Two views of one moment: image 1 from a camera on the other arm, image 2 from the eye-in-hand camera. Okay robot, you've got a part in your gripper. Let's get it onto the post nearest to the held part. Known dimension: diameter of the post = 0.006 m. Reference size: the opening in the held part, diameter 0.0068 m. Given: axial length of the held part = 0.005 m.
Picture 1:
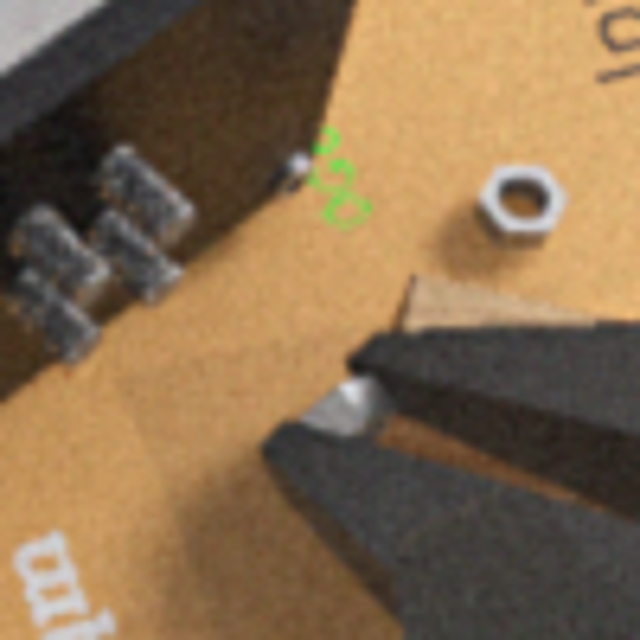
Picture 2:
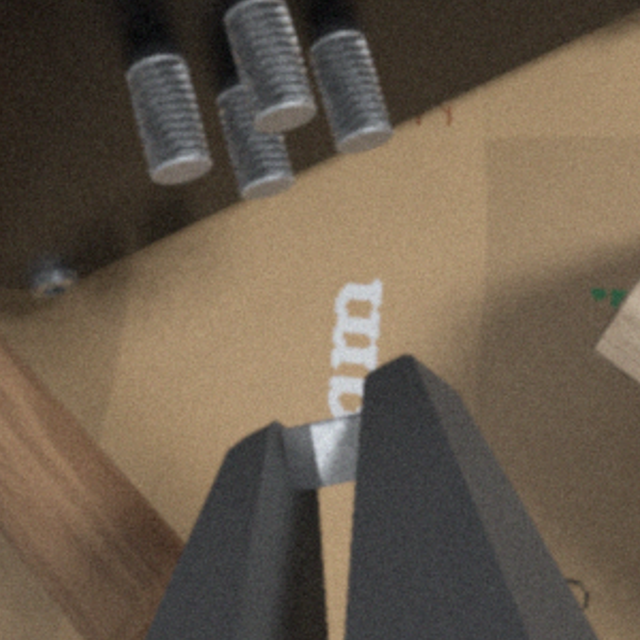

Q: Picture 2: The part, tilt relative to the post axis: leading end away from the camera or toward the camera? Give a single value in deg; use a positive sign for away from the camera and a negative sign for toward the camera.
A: -7

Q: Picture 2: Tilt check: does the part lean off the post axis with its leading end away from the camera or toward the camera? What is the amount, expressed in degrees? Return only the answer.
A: toward, 7°

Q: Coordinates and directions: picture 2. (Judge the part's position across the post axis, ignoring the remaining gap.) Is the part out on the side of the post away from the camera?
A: Yes

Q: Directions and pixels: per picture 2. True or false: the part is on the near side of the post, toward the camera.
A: False
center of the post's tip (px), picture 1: [176, 230]
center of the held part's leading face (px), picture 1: [328, 405]
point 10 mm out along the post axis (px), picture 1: [238, 291]
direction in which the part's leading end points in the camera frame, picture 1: [-0.54, -0.78, 0.32]
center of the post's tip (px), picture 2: [285, 119]
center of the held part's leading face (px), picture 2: [346, 415]
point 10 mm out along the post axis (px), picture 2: [314, 224]
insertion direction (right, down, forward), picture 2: [-0.26, -0.92, 0.28]
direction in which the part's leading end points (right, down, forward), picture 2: [-0.20, -0.97, 0.17]
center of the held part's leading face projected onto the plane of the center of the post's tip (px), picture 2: [268, 129]
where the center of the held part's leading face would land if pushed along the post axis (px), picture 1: [162, 242]
